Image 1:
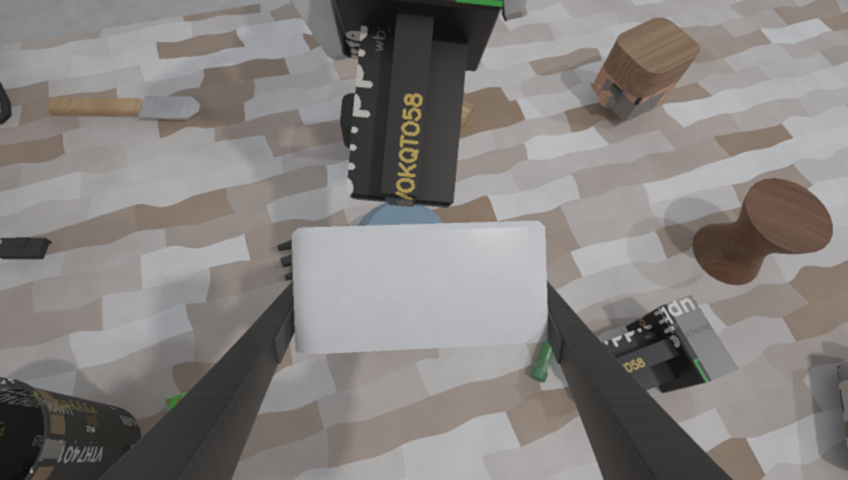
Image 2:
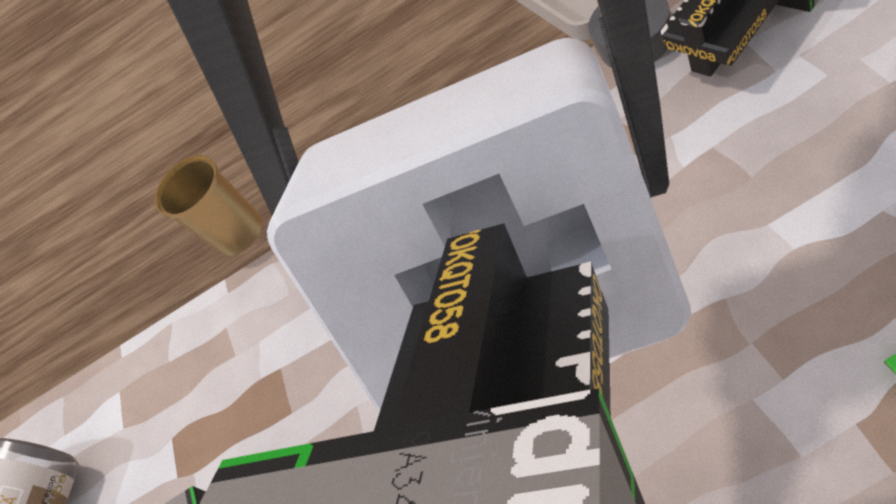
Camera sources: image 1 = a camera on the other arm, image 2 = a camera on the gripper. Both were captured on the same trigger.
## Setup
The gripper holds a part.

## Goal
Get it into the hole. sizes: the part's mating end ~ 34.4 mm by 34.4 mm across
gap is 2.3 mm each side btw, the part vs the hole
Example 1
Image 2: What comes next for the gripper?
Swing the part's back end 7° to the right and 2° toward the viewer, pivoting on its leading end. Turn it 3° anticlockwise, as seen from its back end. Move the part 1.8 mm toward the viewer. Then slide it straight in.
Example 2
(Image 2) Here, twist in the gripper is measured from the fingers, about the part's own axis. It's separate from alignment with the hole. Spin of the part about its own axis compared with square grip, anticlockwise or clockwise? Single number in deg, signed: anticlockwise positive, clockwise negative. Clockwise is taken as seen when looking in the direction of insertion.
22
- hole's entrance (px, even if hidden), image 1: [402, 227]
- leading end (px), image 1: [400, 202]
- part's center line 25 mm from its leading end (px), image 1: [406, 127]
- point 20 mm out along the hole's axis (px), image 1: [400, 165]
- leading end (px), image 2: [509, 303]
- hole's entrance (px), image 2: [501, 272]
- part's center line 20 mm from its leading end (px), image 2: [498, 375]
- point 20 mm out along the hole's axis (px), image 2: [503, 333]
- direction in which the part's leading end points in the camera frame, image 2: [0.15, -0.54, 0.83]
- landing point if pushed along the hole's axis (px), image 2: [508, 279]
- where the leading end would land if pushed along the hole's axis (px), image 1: [400, 227]
